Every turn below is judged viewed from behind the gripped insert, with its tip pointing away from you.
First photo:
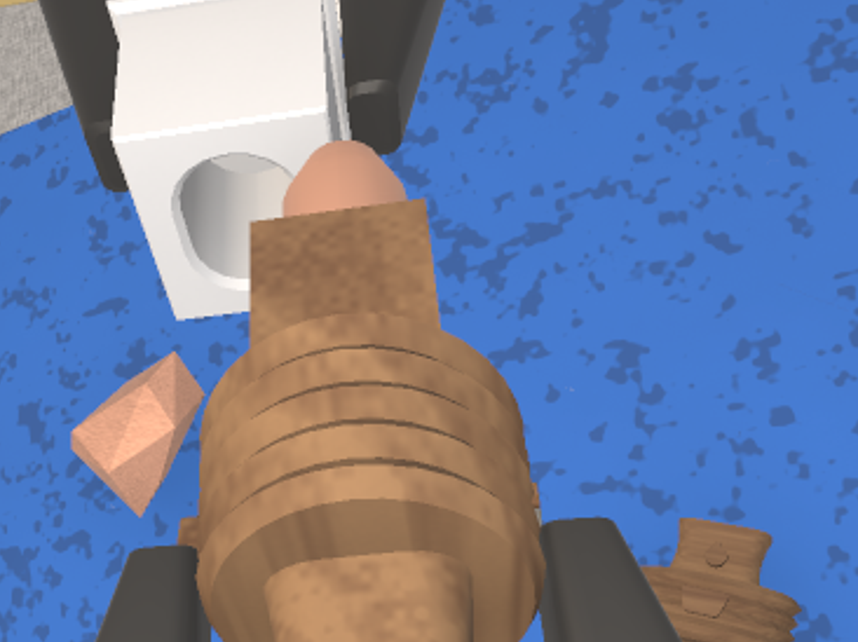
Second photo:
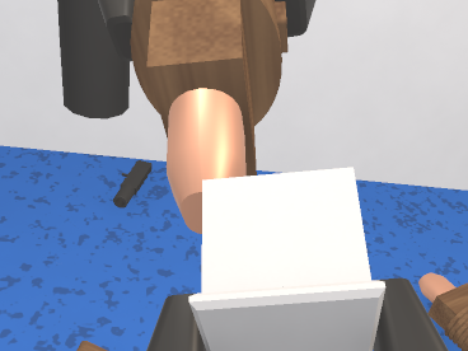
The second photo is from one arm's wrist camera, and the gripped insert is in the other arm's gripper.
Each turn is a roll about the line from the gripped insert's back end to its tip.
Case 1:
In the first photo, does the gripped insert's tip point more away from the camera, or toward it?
away
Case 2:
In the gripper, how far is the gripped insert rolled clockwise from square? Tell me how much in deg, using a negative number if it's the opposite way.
-3
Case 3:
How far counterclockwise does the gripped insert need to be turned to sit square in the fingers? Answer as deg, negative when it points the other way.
-3
